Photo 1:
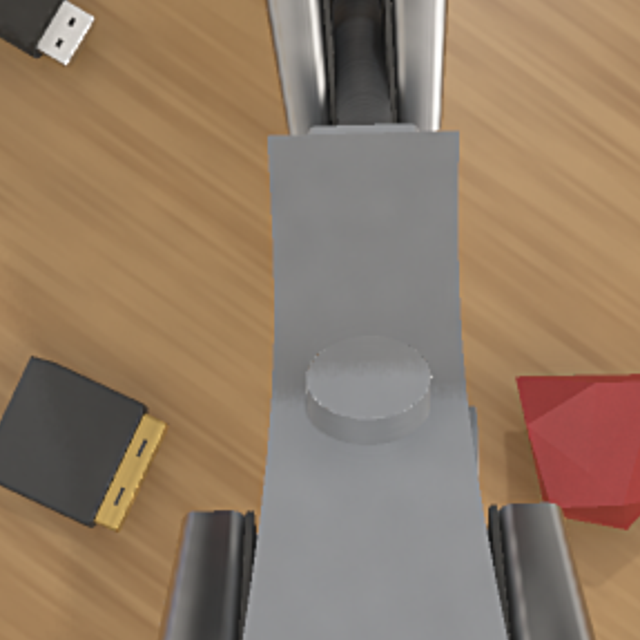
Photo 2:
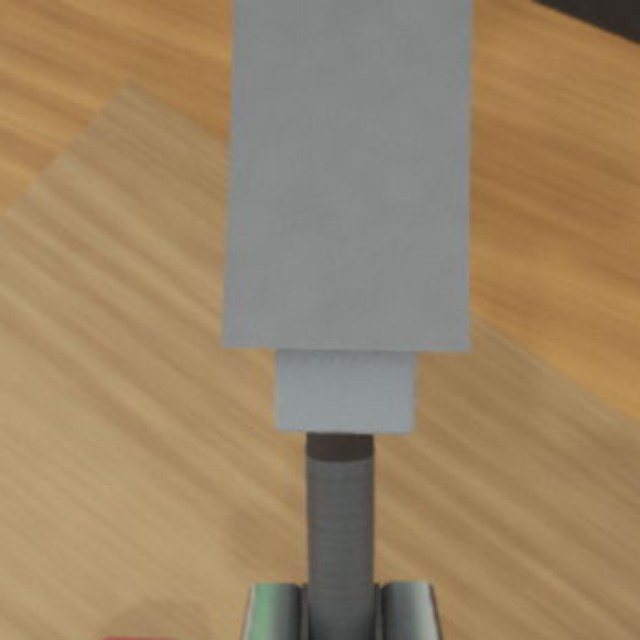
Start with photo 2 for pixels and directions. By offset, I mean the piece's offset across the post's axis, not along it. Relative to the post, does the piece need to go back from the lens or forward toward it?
Back from the lens, 4.2 mm.

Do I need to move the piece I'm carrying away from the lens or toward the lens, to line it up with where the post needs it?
I need to move it away from the lens.

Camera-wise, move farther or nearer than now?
Farther

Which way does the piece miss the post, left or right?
right

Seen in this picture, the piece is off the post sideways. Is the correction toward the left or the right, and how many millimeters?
Toward the left, 0.7 mm

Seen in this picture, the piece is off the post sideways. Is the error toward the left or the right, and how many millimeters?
Toward the right, 0.7 mm

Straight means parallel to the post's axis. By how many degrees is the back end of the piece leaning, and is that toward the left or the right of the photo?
2°, toward the right.

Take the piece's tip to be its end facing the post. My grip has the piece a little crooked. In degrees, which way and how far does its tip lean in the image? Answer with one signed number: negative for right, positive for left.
2°

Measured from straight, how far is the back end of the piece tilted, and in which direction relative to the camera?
2°, away from the camera

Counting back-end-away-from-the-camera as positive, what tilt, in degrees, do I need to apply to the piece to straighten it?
-2 degrees

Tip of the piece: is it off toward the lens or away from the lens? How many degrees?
Toward the lens, 2°
